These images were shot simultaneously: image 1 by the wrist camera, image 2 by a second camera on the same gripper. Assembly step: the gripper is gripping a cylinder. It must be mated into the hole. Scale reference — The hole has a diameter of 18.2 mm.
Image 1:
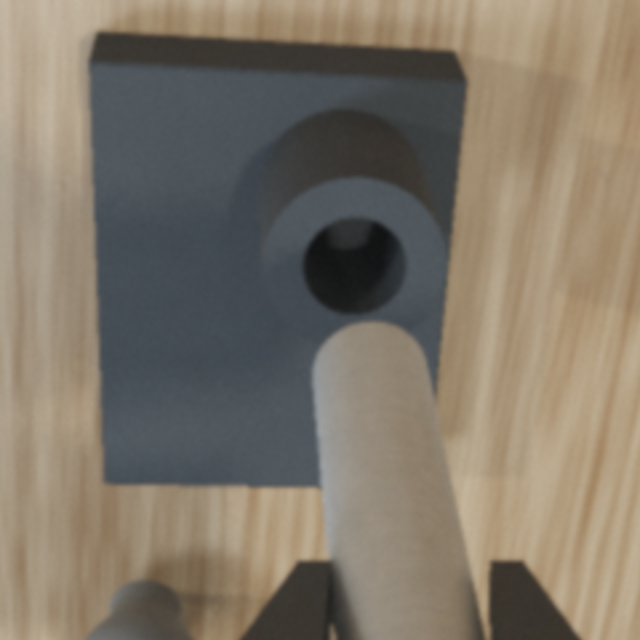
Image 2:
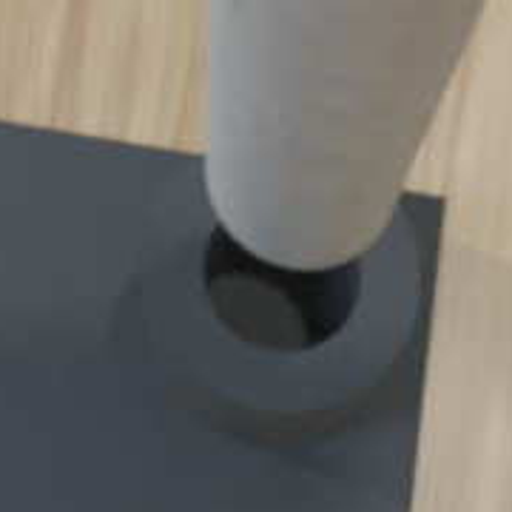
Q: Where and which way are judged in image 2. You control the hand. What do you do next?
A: It's lined up and straight, so guide it straight in.
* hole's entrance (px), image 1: (354, 267)
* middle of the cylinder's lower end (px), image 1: (370, 374)
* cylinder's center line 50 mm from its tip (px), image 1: (397, 557)
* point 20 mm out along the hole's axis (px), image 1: (362, 315)
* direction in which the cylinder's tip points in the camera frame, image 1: [-0.09, -0.56, 0.83]
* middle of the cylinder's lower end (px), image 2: (302, 173)
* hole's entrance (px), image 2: (283, 273)
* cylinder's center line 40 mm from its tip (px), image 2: (337, 12)
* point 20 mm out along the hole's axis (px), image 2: (293, 232)
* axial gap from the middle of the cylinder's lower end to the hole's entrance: 41.3 mm
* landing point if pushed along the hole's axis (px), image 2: (280, 270)
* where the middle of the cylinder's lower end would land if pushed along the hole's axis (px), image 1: (353, 265)
